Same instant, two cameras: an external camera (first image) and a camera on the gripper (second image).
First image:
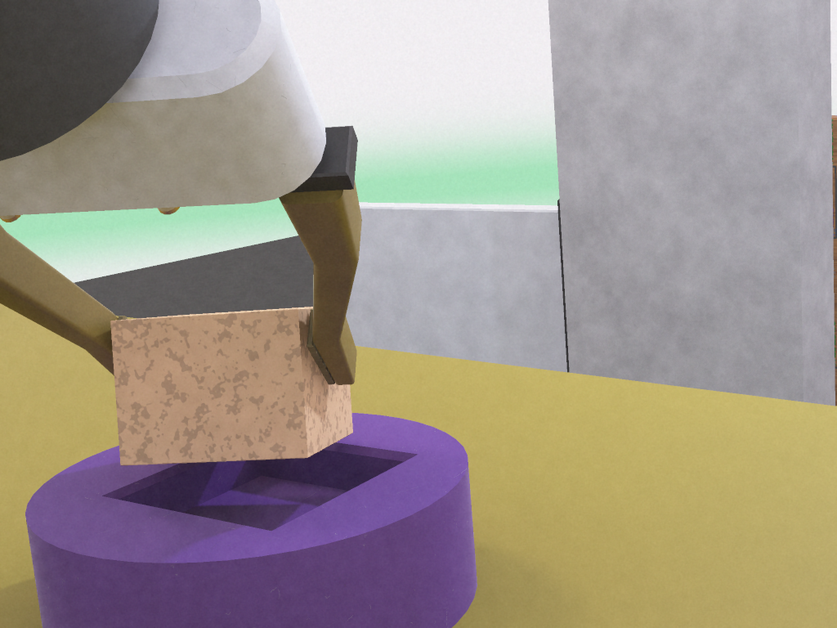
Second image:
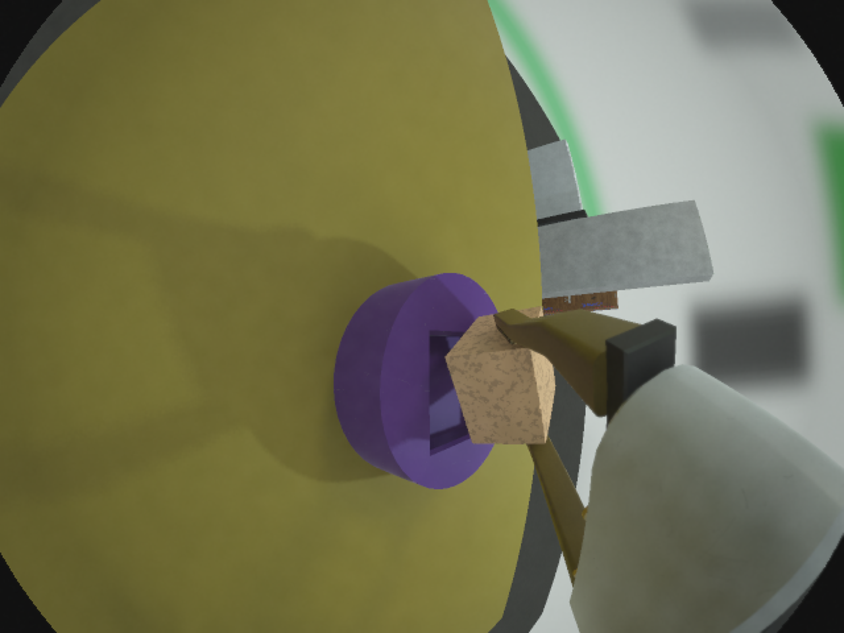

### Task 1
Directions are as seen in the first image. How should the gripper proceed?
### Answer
Swing the held workpiece's back end 2.5 degrees left and 10.2 degrees to the near side, pivoting on its leading end. Twist it 25.9 degrees clockwise, as seen from its back end. Move the held workpiece 4.4 mm right and 4.6 mm to the near side. Then slide it straight in.
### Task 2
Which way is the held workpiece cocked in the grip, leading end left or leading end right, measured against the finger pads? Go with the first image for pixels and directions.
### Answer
Right
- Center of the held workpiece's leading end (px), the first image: (243, 448)
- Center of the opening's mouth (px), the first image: (263, 474)
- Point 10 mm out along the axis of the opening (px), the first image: (259, 439)
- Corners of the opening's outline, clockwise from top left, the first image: (112, 494), (256, 433), (408, 455), (270, 526)
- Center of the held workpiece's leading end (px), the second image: (476, 376)
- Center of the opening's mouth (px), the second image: (465, 387)
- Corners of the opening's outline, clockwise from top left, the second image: (431, 334), (489, 336), (489, 426), (432, 451)
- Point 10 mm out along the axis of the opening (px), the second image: (481, 388)
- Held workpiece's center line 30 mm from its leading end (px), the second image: (530, 372)
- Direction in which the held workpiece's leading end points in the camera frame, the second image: [-0.83, 0.15, 0.54]
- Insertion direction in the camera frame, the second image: [-0.74, 0.07, 0.67]
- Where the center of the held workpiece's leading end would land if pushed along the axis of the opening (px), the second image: (465, 376)
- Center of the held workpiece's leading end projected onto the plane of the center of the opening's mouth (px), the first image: (246, 471)
